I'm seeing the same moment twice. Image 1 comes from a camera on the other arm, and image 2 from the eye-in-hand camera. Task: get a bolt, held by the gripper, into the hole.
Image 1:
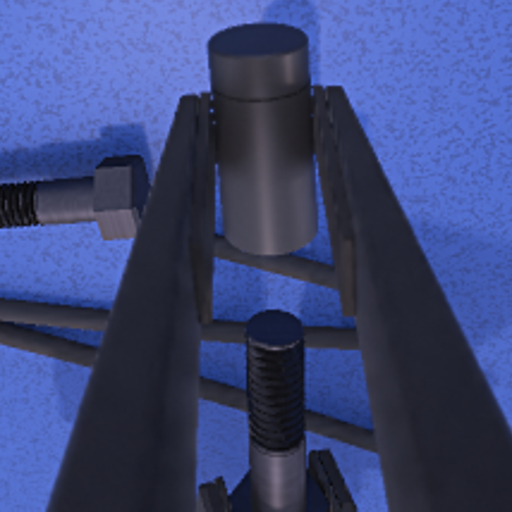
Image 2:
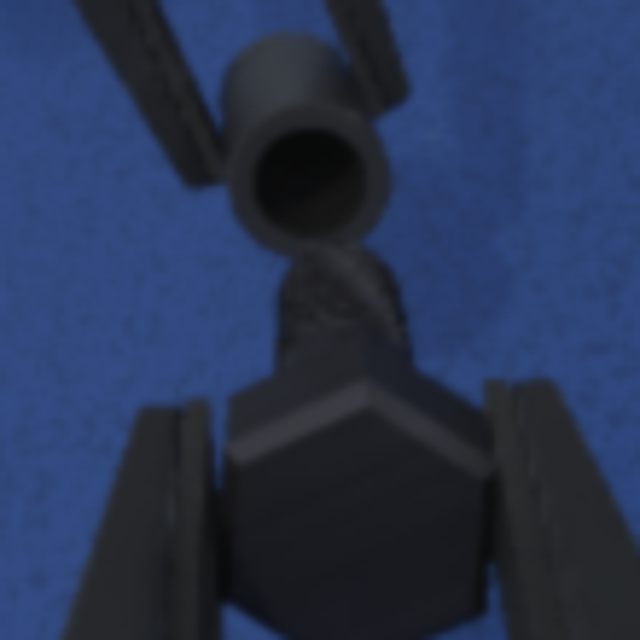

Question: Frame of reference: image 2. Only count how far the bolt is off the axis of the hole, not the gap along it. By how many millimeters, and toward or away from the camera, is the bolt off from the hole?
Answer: 4.0 mm away from the camera.
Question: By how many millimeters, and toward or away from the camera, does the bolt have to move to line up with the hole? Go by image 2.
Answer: 4.0 mm toward the camera.
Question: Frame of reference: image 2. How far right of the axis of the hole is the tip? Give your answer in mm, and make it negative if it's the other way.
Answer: 0.0
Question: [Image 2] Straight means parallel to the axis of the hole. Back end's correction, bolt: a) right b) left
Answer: a
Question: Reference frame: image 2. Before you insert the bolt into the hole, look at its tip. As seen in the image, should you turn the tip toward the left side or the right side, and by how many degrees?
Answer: The left side, 3 degrees
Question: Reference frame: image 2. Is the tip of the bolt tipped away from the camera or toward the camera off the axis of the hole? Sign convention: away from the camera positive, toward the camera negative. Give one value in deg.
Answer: 3
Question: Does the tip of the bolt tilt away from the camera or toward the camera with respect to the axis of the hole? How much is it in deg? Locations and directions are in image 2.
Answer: Away, 3°
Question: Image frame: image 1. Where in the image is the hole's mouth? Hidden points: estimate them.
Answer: x=270, y=227
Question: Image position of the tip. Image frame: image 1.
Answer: x=274, y=326
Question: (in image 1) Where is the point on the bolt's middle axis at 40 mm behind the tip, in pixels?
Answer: x=278, y=499
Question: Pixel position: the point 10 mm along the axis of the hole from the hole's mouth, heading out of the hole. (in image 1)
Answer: x=274, y=274
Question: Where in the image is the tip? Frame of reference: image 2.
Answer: x=338, y=298
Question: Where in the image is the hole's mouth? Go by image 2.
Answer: x=309, y=182
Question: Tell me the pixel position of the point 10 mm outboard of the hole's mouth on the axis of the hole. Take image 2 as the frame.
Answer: x=316, y=211
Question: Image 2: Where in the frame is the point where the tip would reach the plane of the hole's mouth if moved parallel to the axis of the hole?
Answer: x=318, y=217
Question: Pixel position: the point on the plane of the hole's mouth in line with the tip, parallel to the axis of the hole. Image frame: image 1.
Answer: x=266, y=215
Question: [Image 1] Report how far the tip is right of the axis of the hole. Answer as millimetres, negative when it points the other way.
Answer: -0.6
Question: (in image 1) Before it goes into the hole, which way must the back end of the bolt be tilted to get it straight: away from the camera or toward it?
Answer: The back end must be tilted 3° away from the camera.
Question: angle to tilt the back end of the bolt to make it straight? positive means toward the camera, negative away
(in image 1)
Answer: -3°
